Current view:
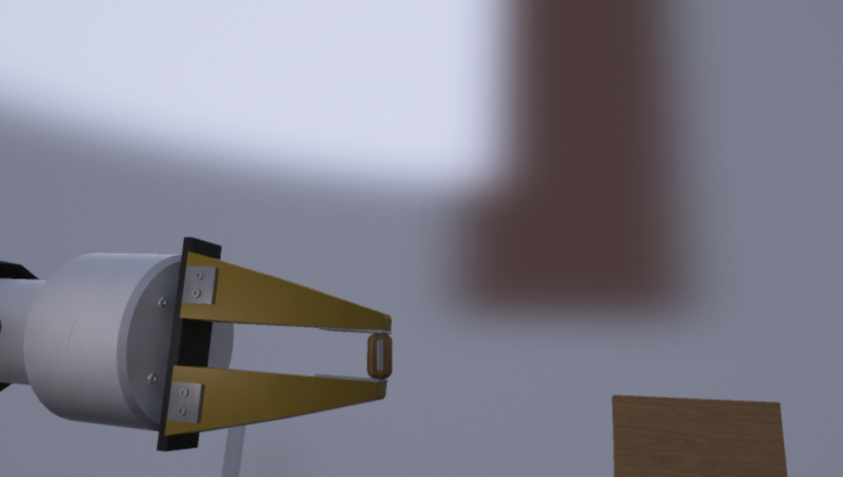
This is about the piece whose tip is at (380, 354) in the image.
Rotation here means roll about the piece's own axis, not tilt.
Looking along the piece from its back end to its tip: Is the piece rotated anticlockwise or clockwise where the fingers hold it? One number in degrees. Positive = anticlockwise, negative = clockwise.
-5
